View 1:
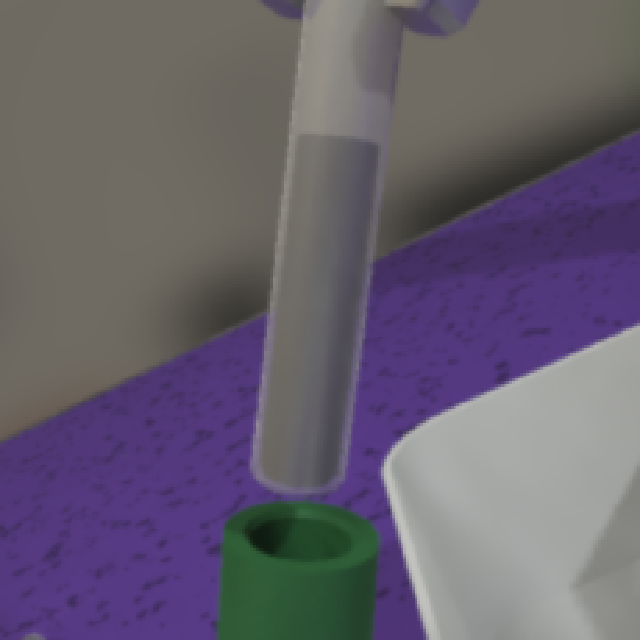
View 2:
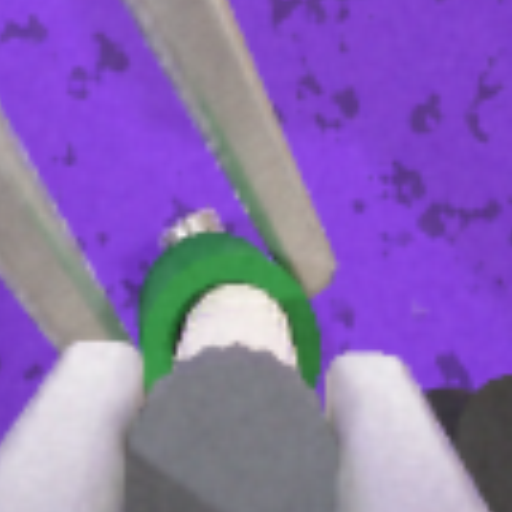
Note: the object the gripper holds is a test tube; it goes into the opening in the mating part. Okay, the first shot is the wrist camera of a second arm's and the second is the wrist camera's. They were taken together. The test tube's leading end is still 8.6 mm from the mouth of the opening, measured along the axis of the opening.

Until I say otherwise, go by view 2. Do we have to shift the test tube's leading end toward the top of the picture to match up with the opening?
No
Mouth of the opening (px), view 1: [301, 533]
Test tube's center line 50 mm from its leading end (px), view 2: [233, 409]

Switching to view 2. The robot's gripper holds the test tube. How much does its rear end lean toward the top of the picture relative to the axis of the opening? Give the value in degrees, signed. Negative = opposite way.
0
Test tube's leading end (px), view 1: [297, 477]
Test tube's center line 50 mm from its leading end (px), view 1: [342, 107]
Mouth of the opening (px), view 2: [231, 351]
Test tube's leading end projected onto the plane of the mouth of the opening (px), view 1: [293, 538]

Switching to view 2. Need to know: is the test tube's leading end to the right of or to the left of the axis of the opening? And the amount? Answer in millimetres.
0.0 mm
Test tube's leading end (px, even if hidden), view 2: [236, 342]
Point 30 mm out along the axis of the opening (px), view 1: [314, 319]
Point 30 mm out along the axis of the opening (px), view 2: [249, 387]
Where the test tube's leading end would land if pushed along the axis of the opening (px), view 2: [232, 334]

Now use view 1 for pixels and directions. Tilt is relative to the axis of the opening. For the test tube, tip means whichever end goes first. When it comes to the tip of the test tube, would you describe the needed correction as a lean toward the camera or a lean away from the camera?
Toward

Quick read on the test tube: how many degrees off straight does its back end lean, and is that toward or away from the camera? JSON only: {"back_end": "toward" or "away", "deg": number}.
{"back_end": "toward", "deg": 2}
